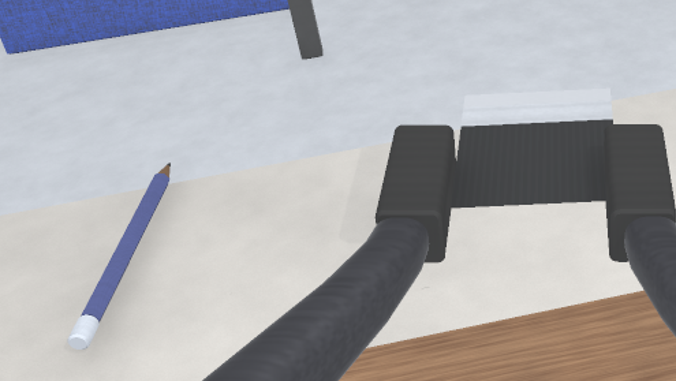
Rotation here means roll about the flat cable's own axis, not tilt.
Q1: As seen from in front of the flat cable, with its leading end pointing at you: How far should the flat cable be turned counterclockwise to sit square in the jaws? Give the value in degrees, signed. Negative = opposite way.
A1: 3.2
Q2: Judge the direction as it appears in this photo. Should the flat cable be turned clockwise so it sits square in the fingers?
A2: Yes
